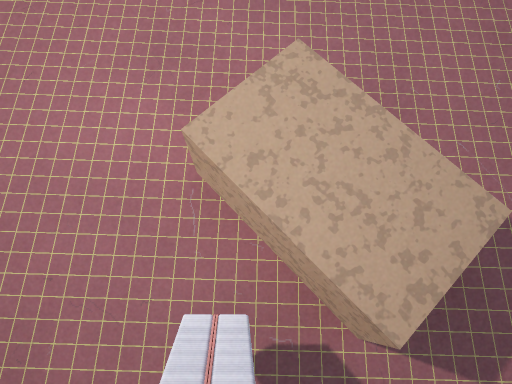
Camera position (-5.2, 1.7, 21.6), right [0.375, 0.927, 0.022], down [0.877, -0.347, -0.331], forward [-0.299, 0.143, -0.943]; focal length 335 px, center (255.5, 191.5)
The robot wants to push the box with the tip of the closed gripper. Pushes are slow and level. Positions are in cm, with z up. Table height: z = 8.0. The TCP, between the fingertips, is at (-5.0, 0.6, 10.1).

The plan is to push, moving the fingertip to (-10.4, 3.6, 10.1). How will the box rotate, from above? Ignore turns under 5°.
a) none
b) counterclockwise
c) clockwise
c

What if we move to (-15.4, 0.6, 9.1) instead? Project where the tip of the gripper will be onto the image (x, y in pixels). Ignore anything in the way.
(138, 91)

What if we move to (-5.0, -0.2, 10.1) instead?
(193, 339)

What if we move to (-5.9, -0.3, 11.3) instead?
(172, 315)

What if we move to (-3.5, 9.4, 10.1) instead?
(475, 269)

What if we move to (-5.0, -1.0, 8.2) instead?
(179, 344)
